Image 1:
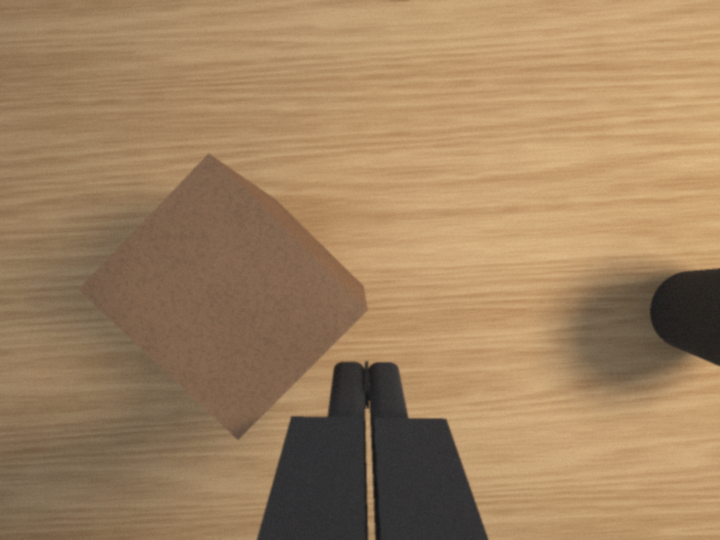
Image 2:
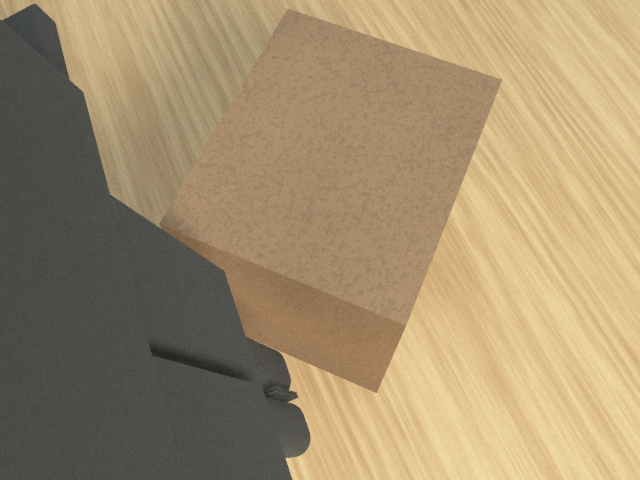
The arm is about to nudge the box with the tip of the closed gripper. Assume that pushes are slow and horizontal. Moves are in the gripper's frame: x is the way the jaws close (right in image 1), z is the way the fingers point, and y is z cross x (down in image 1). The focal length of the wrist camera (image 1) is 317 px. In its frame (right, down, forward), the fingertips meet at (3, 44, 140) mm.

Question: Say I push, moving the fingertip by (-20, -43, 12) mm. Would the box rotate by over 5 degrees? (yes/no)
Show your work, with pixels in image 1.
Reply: The push goes from (366, 369) to (323, 267).
In image 1, it goes mostly up.
The center of mass is at (262, 287). Projected to the push's height, it's at (253, 289).
The push's line passes right of the center of mass.
Pushing up, right of the center of mass, turns it counterclockwise.
Answer: yes
